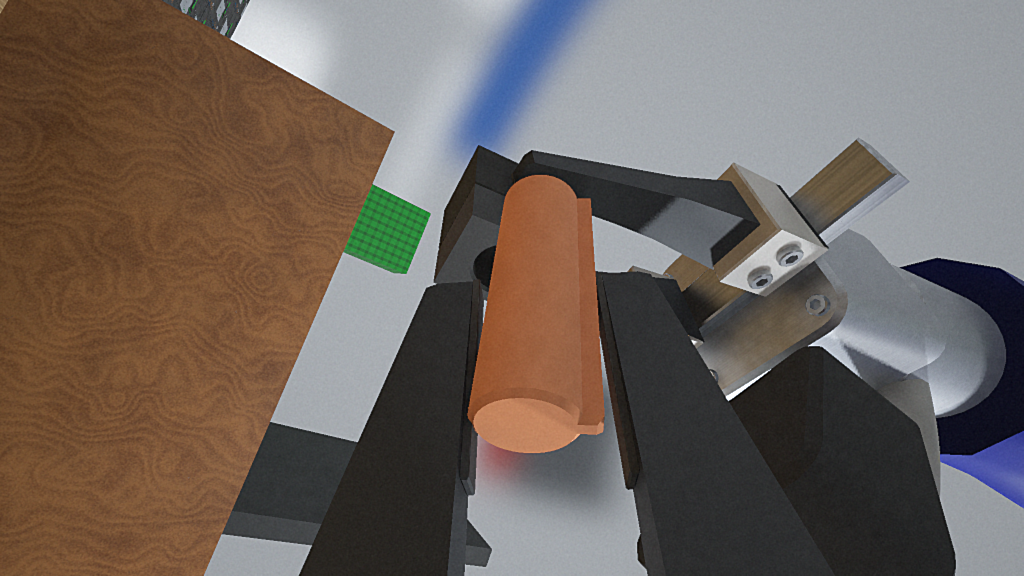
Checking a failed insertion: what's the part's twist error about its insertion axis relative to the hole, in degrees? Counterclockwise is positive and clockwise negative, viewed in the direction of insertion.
32°
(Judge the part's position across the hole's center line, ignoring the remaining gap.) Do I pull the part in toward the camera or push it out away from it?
Push it out away from the camera, 19.0 mm.
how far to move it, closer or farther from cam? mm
farther, 19.0 mm
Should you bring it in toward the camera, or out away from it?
Out away from it
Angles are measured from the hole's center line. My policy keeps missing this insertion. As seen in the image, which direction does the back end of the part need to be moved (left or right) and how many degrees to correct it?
Right, 5 degrees
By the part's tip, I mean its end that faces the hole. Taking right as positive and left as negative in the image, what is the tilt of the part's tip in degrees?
5°
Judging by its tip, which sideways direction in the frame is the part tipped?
Right
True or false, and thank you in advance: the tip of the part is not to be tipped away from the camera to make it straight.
True
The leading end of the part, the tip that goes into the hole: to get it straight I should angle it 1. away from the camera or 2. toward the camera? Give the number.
2
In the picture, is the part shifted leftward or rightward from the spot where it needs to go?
It's shifted rightward.
